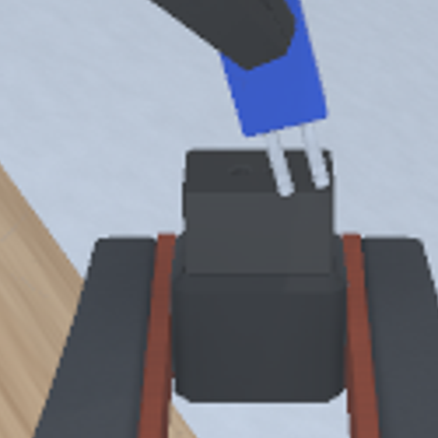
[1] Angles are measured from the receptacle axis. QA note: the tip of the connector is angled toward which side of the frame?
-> Right

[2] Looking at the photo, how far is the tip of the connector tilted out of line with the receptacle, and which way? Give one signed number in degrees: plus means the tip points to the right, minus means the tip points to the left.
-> 14.0°

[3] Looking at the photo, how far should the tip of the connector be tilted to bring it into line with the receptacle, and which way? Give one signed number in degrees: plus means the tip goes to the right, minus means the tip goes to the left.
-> -14.0°

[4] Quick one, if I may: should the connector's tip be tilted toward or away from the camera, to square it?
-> Toward

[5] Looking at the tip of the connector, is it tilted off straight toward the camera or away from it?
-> Away

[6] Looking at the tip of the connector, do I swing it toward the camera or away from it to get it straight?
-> Toward

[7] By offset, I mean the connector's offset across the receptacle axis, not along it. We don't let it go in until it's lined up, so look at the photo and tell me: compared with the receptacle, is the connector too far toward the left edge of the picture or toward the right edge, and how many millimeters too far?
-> Toward the right edge, 4.5 mm

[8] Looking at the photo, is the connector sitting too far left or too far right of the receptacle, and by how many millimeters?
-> Too far right, 4.5 mm

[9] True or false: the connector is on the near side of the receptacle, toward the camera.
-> True
